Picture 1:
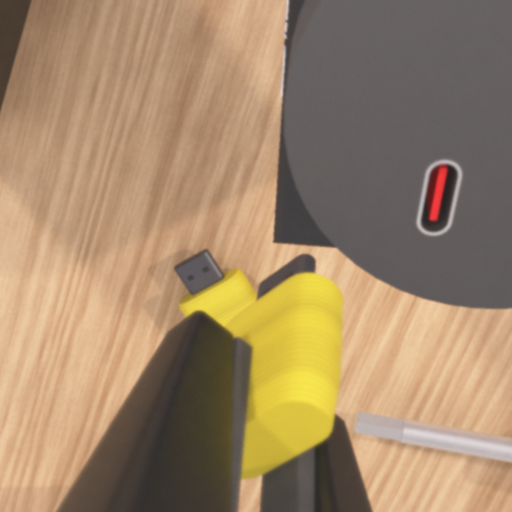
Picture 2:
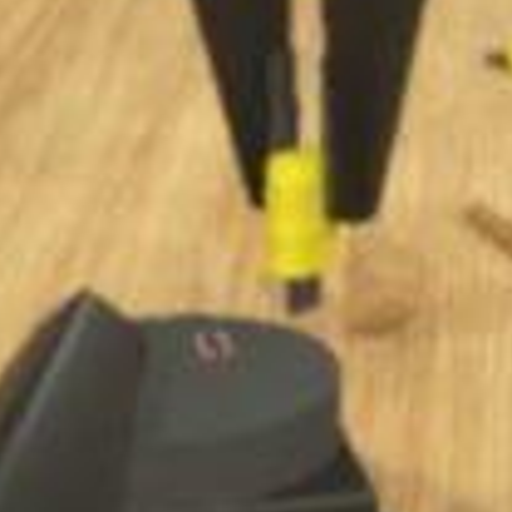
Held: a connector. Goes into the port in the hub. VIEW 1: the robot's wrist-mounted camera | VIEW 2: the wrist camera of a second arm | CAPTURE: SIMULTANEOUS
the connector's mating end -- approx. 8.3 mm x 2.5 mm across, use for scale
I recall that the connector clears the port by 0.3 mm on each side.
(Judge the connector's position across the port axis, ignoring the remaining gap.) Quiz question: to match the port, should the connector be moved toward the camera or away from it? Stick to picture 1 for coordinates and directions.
Toward it

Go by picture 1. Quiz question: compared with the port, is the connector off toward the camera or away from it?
Away from it

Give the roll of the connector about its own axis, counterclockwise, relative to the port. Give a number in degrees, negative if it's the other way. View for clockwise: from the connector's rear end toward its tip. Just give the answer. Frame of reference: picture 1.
-43

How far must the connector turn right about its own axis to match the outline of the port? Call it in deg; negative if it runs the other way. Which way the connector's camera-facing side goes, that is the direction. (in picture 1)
-43

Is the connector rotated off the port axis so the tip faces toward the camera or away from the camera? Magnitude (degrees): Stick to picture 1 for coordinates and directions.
toward, 1°
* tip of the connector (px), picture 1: (287, 273)
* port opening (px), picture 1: (438, 198)
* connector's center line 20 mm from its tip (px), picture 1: (272, 402)
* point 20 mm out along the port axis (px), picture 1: (459, 320)
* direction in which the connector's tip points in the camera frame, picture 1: [0.05, -0.63, 0.78]
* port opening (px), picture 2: (213, 344)
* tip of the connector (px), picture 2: (304, 310)
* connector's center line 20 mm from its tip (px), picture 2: (304, 185)
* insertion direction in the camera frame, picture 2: [0.01, 0.95, 0.32]
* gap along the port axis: 0.3 mm
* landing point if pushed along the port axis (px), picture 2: (304, 311)
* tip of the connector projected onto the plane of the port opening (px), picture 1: (287, 272)

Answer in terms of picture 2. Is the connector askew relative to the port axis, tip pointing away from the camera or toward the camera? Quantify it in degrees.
toward, 1°

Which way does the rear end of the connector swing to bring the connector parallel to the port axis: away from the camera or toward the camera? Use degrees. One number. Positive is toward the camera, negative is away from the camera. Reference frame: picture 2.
+1
